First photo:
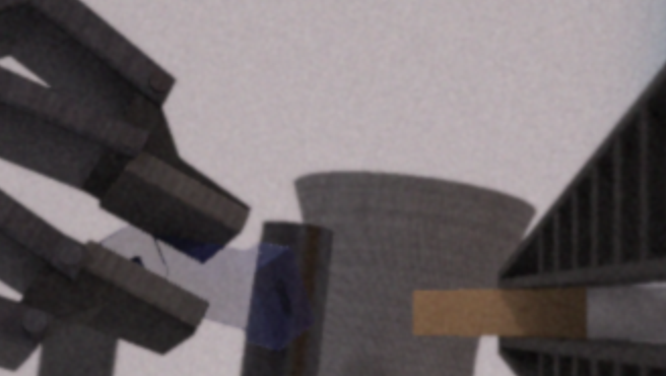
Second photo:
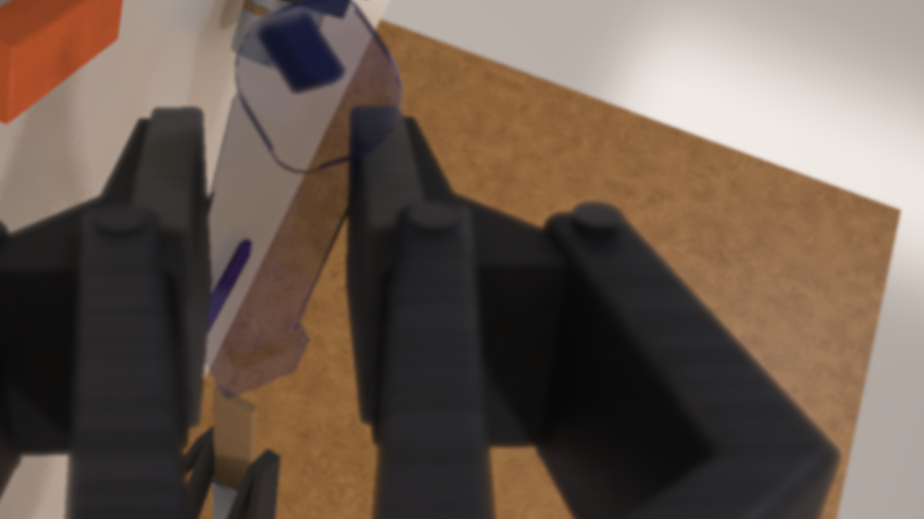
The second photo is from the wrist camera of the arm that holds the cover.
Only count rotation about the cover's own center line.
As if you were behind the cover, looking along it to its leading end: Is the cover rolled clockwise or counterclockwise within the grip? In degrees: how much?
27 deg counterclockwise

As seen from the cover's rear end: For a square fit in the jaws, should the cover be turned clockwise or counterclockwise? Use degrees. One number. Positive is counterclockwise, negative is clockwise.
-27
